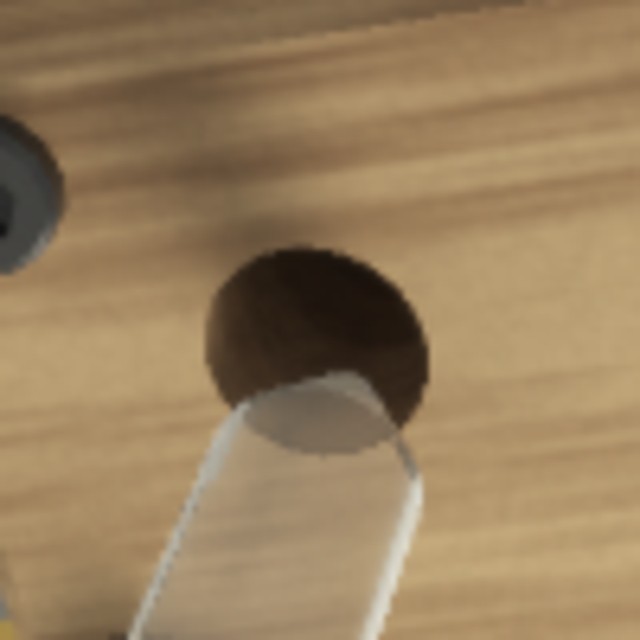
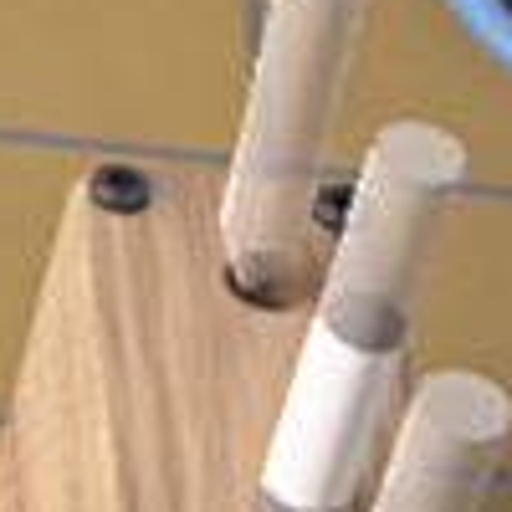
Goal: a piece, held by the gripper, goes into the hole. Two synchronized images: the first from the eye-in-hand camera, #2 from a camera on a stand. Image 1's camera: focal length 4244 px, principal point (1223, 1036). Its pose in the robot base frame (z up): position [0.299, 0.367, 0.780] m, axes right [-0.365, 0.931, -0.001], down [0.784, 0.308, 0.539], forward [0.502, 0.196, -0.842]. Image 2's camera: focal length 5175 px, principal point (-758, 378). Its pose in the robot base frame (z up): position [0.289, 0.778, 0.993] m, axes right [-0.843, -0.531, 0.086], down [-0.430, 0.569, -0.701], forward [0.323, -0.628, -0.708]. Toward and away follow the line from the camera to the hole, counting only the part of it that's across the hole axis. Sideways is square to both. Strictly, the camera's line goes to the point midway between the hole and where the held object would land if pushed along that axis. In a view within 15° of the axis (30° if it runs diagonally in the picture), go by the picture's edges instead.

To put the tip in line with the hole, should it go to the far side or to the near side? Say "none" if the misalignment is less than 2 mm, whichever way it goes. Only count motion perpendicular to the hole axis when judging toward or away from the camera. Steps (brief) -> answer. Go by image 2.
Image 2: tip at (249, 284), hole at (266, 281)
Image 1: tip at (347, 395), hole at (316, 353)
Let g be the gap along the axis, d the offset away from image 2's camera, and s the offset to the right in image 2
s ≈ -1.7 mm
In image 2 it looks -0.8 mm out along the axis: 0.75 g + 0.66 d = -0.8
In image 1 it looks 1.9 mm across the axis (right is positive): -0.94 d - 0.33 s = 1.9
Solving: g = 0.2 mm, d = -1.4 mm
So: none
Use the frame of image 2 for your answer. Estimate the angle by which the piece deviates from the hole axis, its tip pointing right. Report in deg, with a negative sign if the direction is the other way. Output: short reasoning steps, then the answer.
Tip at (249, 284)
30 mm back along its center line: (299, 76)
If it were straight, that would be at (313, 79)
The difference has a component of 14.0 px left
At about 9.68 px/mm, that's 14.0 / 9.68 = 1.4 mm
Its back end leans asin(1.4 / 30) = 3° that way, so its tip points right
So: 3
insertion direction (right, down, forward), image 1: [0.00, -0.54, 0.84]
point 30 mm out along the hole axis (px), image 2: (331, 77)
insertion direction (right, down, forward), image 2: [-0.09, 0.70, 0.71]
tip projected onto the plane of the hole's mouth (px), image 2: (249, 285)
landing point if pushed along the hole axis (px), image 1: (348, 393)
